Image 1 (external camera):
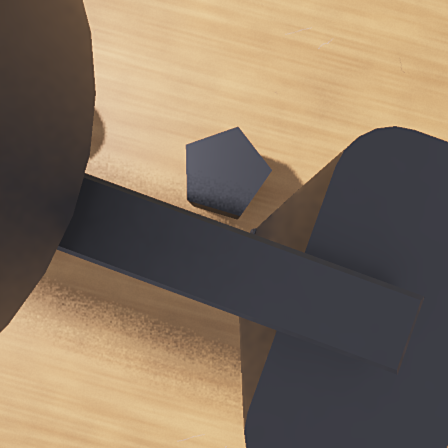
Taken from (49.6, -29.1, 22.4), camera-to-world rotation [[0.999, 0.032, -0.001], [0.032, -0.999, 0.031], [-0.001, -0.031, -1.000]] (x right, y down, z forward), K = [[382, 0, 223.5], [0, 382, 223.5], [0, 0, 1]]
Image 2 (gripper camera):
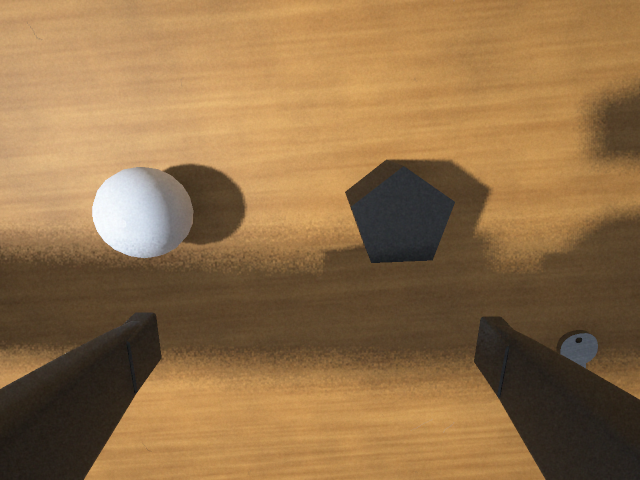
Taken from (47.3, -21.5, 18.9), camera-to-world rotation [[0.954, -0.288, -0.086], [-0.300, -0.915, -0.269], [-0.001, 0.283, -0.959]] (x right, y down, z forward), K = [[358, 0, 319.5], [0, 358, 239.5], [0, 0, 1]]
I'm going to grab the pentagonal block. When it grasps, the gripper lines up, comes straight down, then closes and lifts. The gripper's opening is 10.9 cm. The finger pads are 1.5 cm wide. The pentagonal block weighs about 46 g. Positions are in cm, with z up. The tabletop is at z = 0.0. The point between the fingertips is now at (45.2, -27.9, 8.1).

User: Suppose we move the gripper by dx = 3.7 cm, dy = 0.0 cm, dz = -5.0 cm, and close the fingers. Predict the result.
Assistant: It's held firmly, and lifts cleanly.

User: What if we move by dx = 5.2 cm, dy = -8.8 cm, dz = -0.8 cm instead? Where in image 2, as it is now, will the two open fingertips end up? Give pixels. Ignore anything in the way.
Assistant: (370, 468) and (629, 471)

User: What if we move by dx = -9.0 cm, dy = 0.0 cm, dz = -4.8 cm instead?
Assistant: (35, 331) and (256, 334)

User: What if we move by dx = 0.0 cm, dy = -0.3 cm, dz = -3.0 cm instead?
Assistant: (193, 304) and (448, 307)

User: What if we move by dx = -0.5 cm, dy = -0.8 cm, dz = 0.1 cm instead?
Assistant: (154, 360) and (468, 363)

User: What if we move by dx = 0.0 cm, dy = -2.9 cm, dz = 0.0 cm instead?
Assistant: (193, 403) and (491, 407)

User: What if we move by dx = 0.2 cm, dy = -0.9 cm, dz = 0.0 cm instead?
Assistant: (175, 356) and (486, 359)
